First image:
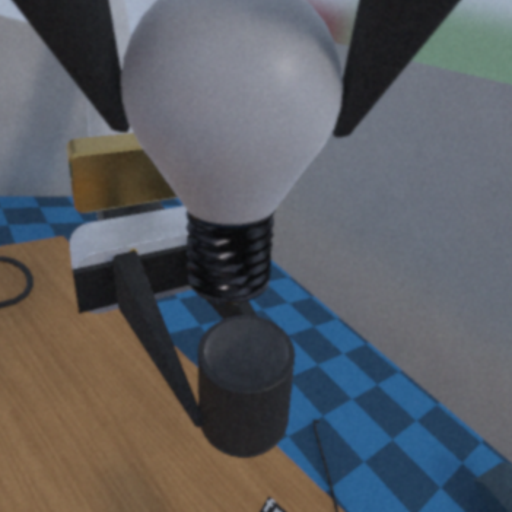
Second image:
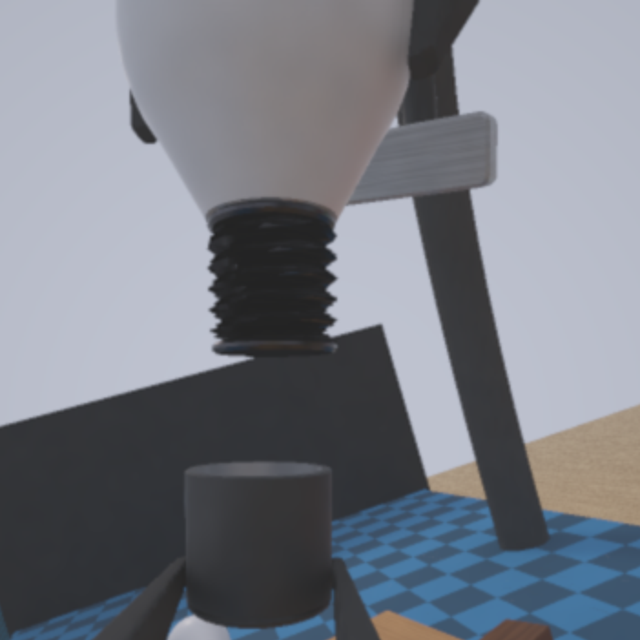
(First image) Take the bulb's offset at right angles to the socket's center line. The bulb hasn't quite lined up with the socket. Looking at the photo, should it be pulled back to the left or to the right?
It should be pulled back to the right.
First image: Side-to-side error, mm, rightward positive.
-6.0 mm
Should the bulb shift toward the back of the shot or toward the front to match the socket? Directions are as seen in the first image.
Toward the front
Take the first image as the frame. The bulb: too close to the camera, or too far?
Too far
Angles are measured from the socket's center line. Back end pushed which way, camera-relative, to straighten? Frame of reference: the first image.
Toward the camera.
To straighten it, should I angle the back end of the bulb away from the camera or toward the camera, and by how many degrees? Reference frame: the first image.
Toward the camera, 2 degrees
